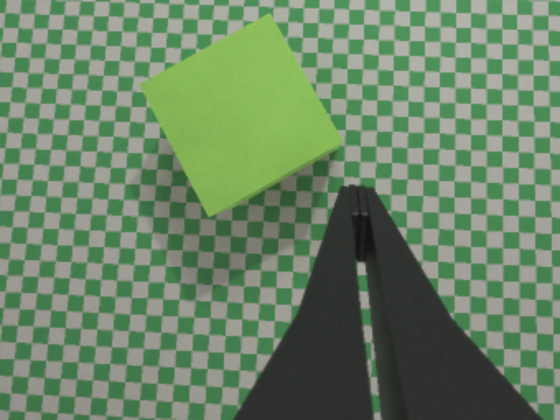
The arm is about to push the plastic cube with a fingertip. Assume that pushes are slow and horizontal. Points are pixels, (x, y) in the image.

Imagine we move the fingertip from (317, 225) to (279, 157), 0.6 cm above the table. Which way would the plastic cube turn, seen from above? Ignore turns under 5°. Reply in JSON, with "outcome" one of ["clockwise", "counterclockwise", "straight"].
{"outcome": "straight"}
